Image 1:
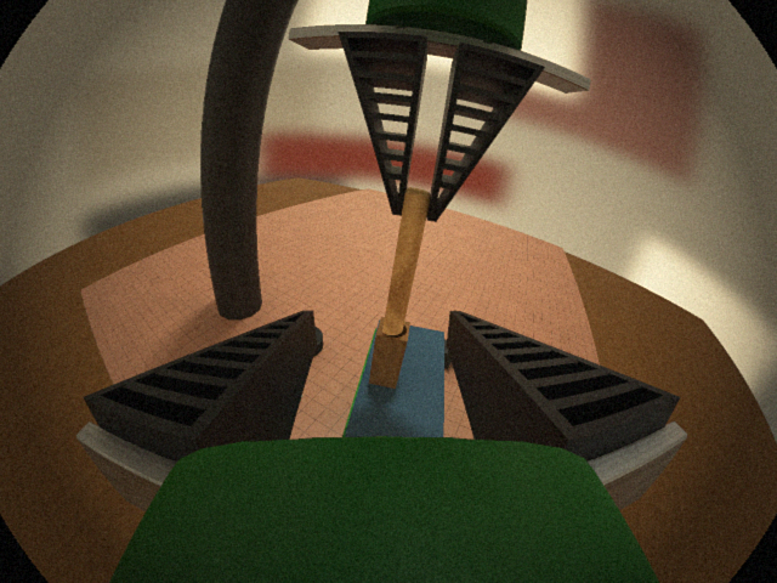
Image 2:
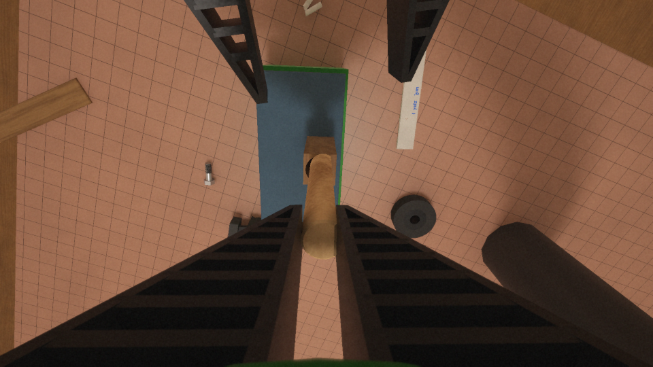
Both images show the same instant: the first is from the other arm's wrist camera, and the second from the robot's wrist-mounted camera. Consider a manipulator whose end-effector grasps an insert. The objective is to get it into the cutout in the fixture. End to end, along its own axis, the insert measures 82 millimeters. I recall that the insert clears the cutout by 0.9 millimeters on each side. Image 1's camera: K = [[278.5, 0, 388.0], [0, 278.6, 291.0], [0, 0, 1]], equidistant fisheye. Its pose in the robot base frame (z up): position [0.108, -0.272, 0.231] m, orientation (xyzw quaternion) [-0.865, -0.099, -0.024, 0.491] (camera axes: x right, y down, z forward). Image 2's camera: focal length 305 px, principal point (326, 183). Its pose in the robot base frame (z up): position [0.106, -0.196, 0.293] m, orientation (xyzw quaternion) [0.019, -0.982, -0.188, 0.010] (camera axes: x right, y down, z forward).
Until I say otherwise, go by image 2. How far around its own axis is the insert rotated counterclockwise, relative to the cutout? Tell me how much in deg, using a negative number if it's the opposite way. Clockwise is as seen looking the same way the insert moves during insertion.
2
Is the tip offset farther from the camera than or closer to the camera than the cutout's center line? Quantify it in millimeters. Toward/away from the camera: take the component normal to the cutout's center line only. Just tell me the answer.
3.2 mm closer
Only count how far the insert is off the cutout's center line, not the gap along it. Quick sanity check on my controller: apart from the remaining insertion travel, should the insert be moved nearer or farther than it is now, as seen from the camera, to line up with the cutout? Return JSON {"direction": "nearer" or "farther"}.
{"direction": "farther"}
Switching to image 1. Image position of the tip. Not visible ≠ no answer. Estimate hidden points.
(390, 328)
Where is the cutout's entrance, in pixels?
(393, 328)
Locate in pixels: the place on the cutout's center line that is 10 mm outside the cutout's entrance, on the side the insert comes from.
(396, 315)
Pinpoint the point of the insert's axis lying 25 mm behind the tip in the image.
(396, 293)
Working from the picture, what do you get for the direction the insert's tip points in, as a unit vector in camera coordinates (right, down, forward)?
[-0.14, 0.83, 0.53]
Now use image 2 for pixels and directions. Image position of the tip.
(323, 165)
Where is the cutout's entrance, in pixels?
(319, 169)
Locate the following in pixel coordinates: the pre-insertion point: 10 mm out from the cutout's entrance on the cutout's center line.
(319, 175)
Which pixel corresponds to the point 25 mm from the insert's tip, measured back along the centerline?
(323, 180)
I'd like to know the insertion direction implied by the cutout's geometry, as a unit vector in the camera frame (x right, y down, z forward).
[-0.01, -0.37, 0.93]
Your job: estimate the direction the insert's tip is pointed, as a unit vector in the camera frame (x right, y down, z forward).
[-0.01, -0.35, 0.94]
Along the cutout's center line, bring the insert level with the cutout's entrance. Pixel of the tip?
(323, 164)
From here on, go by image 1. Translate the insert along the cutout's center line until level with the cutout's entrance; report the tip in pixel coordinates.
(389, 331)
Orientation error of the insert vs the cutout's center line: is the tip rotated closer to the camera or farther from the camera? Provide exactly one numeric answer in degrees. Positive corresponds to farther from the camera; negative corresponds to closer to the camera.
1
